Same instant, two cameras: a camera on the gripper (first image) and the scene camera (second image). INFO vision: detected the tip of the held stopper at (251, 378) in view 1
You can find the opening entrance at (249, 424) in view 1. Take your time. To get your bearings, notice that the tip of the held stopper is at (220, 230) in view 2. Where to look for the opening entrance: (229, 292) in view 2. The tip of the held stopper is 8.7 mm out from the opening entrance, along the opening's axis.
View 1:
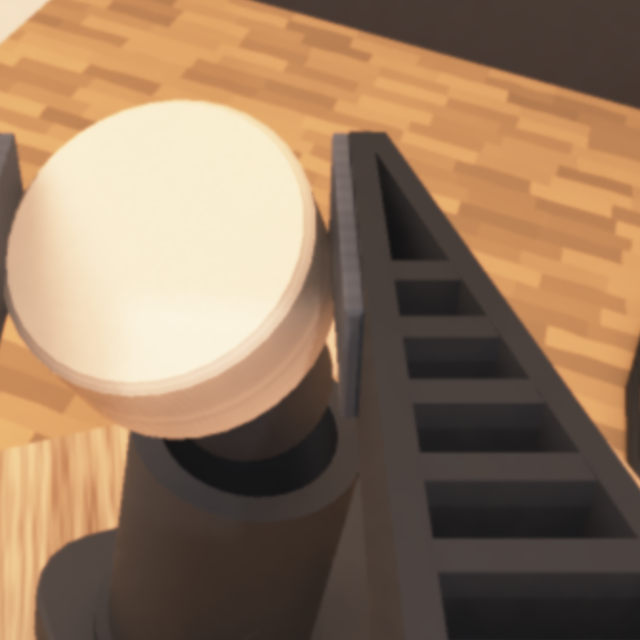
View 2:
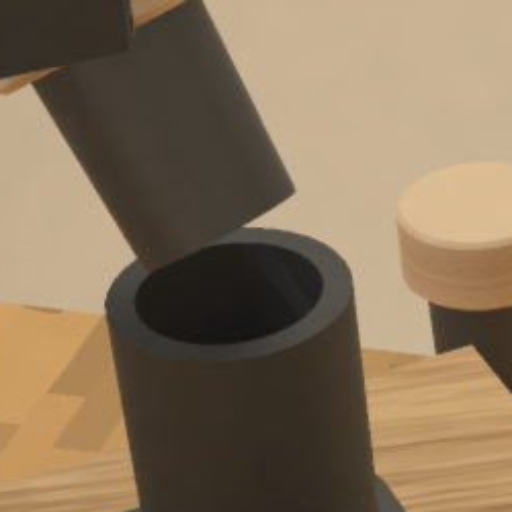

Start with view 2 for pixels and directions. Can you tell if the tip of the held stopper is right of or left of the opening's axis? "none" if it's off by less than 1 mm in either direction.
none
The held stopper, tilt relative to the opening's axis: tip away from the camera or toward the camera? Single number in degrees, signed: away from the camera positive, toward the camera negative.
-26
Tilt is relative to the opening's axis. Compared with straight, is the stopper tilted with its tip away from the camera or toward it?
It's tilted with its tip toward the camera.
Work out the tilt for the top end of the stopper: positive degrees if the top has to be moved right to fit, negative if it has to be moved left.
+21°
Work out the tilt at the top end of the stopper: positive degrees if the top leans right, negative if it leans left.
-21°
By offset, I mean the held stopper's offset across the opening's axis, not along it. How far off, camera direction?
1 mm too far from the camera.
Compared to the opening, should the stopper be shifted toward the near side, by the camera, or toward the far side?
Toward the near side, 1 mm.
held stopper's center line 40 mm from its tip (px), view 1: (159, 245)
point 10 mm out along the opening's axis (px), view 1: (260, 371)
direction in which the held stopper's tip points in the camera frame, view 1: [0.22, 0.48, 0.85]
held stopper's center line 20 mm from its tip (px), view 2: (142, 88)
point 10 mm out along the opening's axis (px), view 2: (219, 225)
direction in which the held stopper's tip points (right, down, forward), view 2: [0.46, 0.86, 0.23]
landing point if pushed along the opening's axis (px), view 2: (229, 288)
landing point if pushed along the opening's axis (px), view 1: (242, 424)
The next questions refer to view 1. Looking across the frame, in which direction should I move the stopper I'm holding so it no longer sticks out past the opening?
To the right.
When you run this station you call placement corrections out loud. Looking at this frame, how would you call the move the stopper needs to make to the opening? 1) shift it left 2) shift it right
2
